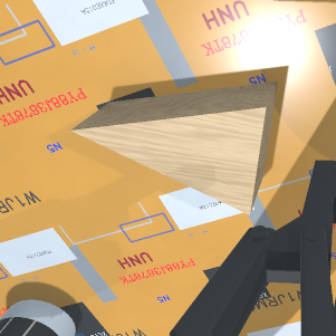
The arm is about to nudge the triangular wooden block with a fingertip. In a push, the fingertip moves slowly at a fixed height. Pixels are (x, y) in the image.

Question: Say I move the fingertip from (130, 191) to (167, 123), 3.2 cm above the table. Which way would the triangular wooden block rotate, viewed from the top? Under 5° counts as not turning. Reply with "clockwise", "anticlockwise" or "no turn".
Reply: clockwise
